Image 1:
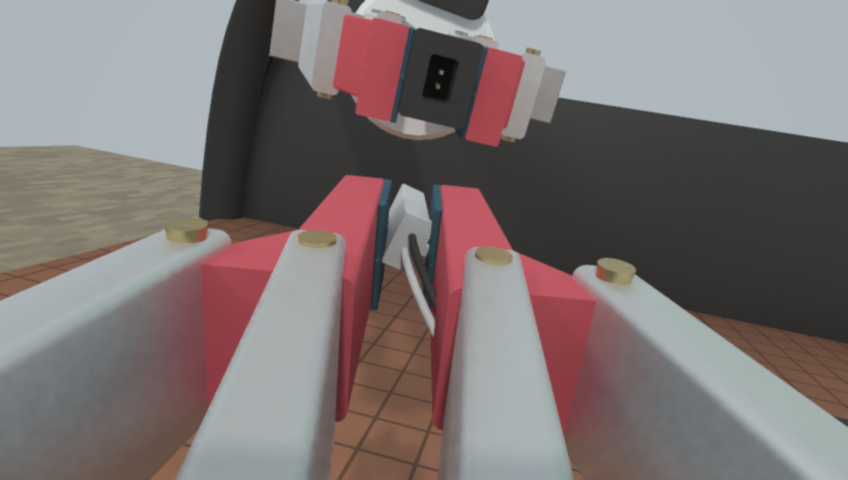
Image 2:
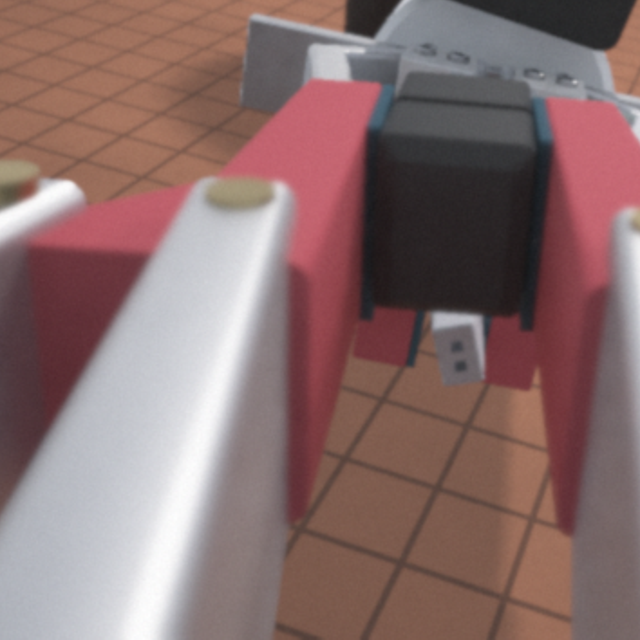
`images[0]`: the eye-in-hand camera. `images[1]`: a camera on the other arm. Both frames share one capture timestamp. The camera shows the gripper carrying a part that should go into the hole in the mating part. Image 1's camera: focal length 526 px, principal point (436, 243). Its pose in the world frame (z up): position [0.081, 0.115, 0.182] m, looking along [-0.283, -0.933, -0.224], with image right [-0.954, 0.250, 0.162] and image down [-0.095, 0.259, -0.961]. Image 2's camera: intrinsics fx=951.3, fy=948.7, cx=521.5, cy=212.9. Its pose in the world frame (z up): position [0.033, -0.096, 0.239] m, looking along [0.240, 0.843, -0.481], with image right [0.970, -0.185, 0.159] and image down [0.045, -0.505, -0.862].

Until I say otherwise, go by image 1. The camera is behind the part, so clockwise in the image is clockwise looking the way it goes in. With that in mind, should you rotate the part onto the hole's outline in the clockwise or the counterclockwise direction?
Rotate it in the counterclockwise direction.
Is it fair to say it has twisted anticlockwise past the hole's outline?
No
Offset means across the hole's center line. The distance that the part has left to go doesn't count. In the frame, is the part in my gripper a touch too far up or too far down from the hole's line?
down
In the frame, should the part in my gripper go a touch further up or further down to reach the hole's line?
up
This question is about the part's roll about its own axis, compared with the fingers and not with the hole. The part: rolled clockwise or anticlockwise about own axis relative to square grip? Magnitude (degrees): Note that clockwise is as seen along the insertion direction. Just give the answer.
21° clockwise
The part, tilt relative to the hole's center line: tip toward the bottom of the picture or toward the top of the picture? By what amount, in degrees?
1° down
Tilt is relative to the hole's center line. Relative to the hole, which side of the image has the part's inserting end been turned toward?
Left
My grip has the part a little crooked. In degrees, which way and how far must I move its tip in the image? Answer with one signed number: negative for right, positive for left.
-3°
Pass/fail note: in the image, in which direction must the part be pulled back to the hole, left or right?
Right
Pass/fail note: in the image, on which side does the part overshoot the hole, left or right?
Left
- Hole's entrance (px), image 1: (440, 80)
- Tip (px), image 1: (405, 205)
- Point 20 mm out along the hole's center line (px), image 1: (444, 87)
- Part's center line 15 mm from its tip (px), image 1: (406, 226)
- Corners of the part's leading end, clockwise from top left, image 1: (402, 182), (424, 193), (407, 227), (385, 217)
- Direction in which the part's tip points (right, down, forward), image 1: [-0.08, -0.34, 0.94]
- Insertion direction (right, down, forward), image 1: [-0.04, -0.36, 0.93]
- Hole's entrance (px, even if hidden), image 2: (463, 149)
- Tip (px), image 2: (458, 356)
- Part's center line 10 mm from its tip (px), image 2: (459, 318)
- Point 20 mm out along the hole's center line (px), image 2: (470, 105)
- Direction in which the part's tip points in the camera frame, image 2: [0.05, 0.40, -0.92]
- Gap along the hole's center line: 0 mm
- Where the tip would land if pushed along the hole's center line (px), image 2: (458, 358)
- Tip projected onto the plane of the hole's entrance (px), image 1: (405, 205)
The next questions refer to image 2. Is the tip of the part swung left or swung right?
It's swung right.
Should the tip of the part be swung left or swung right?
It should be swung left.
